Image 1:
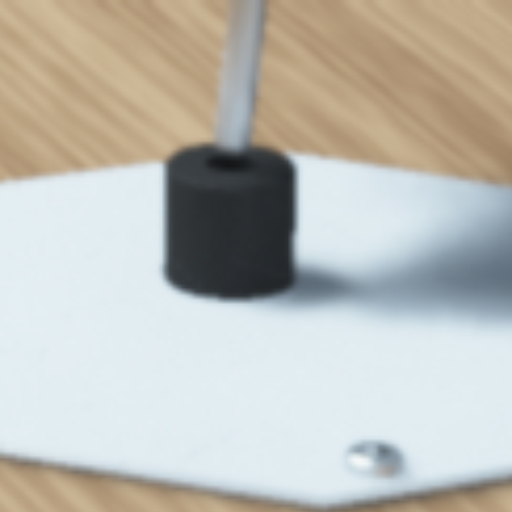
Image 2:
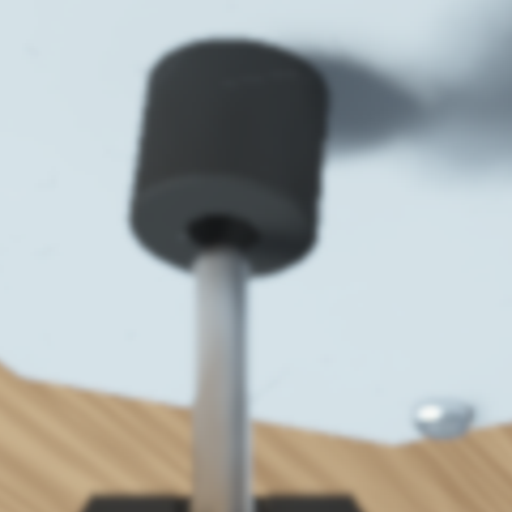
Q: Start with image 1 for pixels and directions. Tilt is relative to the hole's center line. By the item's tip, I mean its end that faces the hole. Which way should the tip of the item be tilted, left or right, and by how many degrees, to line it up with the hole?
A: Right, 5 degrees
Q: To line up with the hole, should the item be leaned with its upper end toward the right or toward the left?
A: Its upper end should be leaned toward the left.
